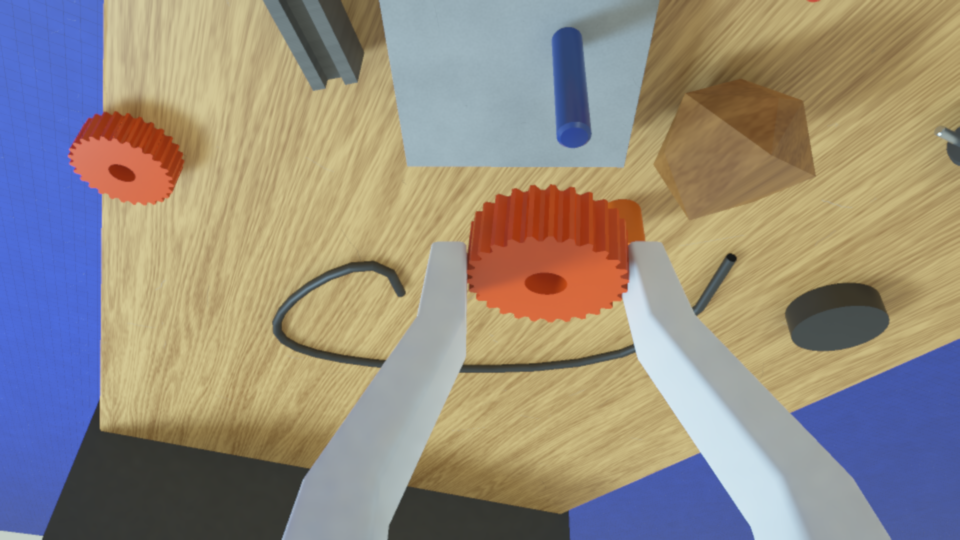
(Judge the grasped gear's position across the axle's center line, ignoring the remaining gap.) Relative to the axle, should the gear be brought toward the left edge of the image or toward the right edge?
It should be brought toward the right edge.

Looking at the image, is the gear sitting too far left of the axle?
Yes

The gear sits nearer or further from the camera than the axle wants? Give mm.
Further, 10 mm.

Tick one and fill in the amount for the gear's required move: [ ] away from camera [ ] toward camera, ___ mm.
Toward camera, 10 mm

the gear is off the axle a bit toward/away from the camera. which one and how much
away, 10 mm

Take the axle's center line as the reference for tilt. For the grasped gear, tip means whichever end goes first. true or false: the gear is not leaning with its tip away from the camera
true

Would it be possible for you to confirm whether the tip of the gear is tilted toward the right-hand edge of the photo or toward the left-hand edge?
It is tilted toward the right-hand edge.
